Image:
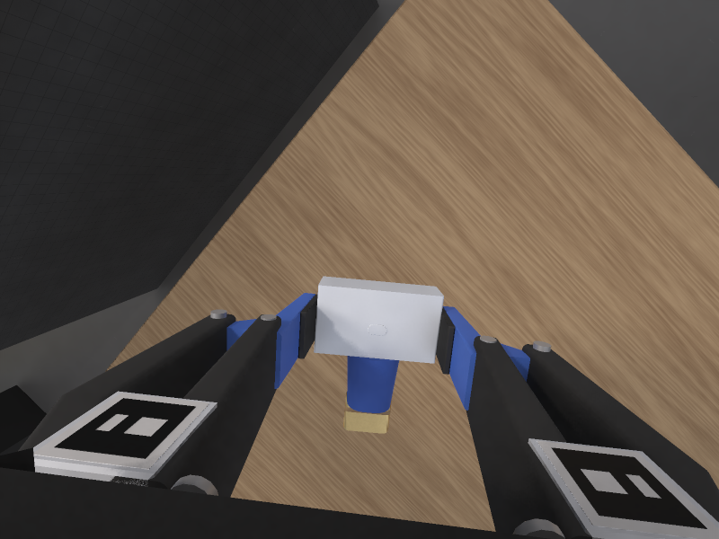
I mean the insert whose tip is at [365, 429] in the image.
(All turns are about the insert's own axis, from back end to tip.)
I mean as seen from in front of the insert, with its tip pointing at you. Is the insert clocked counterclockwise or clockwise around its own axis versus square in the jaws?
clockwise
